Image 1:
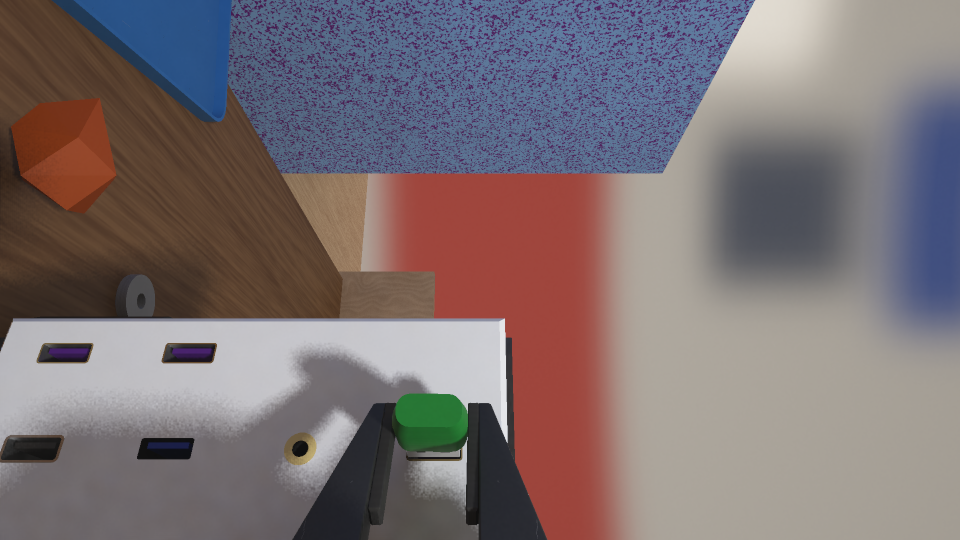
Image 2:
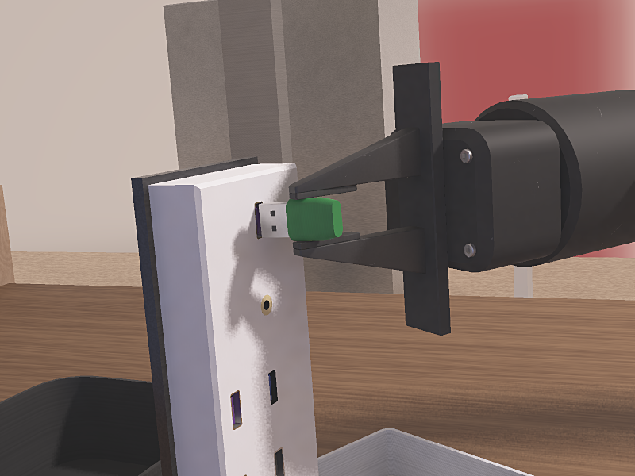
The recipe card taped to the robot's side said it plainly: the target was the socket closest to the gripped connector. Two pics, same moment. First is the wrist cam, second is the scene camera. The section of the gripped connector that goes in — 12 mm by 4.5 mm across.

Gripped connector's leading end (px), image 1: (434, 447)
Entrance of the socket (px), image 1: (434, 448)
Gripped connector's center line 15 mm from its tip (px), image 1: (431, 430)
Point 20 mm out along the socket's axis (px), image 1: (428, 425)
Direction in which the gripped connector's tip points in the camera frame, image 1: [-0.03, 0.48, 0.87]
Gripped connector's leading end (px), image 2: (263, 220)
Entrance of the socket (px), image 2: (259, 220)
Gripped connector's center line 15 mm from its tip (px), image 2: (299, 219)
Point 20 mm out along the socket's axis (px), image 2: (308, 221)
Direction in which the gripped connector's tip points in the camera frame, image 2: [-0.87, 0.01, 0.49]
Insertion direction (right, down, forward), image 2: [-0.87, -0.03, 0.50]
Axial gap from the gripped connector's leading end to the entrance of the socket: 1.4 mm
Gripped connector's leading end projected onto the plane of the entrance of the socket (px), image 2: (259, 220)
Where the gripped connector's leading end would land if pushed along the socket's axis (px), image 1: (434, 448)

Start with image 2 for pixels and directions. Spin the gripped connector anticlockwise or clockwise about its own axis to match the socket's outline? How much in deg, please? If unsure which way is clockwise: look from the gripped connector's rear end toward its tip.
0°

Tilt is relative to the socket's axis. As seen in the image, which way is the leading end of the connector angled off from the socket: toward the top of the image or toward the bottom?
bottom

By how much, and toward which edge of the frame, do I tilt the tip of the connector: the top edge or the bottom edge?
2° toward the top edge
